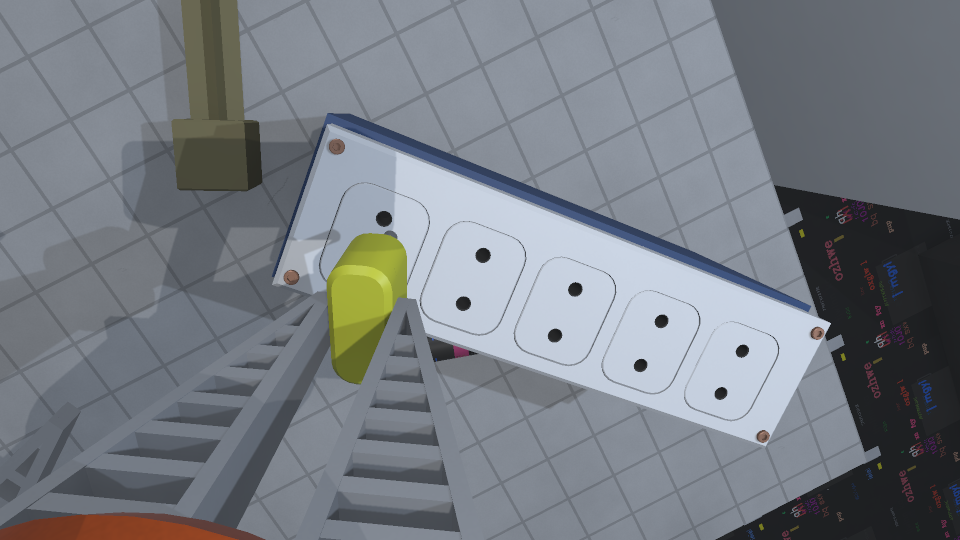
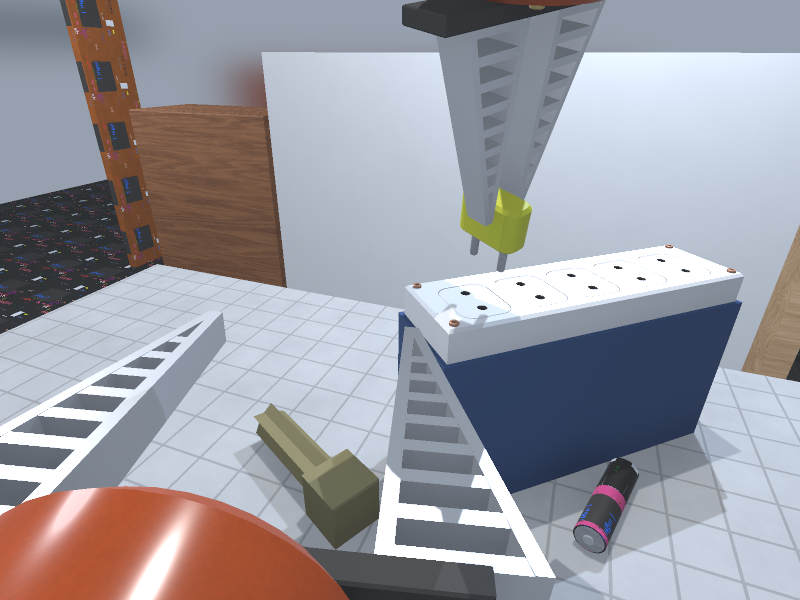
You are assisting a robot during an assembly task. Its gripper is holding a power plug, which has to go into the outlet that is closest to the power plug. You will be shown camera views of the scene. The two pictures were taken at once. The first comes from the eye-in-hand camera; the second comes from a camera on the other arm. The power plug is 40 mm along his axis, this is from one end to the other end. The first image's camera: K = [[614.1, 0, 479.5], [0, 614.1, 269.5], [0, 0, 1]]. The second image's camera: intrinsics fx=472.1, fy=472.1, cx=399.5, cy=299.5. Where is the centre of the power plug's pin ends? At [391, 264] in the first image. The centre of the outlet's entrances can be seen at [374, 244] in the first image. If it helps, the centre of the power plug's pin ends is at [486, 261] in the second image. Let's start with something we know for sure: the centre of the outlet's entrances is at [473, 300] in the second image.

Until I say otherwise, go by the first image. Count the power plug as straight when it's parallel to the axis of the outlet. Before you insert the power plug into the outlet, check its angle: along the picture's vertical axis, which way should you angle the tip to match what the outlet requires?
Down
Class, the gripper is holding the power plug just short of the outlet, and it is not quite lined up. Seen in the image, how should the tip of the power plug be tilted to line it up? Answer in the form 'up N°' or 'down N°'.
down 12°
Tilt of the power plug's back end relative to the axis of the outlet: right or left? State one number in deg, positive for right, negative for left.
-11
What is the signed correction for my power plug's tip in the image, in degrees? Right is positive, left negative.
-11°
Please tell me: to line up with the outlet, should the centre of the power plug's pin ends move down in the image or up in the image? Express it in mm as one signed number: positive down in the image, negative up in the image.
-2.1
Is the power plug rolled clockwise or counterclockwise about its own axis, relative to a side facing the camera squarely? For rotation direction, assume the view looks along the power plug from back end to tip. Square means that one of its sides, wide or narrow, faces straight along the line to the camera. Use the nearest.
counterclockwise
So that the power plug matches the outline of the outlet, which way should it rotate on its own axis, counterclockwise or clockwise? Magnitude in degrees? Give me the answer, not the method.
19° clockwise
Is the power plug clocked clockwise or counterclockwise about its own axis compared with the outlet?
counterclockwise
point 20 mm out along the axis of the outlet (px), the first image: [372, 257]
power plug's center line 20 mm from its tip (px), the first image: [376, 294]
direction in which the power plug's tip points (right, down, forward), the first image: [0.07, -0.44, 0.90]
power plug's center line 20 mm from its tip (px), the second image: [491, 230]
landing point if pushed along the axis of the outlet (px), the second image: [483, 298]
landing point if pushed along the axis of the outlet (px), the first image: [391, 249]
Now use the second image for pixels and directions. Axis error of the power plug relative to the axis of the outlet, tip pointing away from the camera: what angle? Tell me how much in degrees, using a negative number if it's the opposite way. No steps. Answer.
16
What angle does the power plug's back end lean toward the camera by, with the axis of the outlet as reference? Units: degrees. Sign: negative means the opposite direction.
16
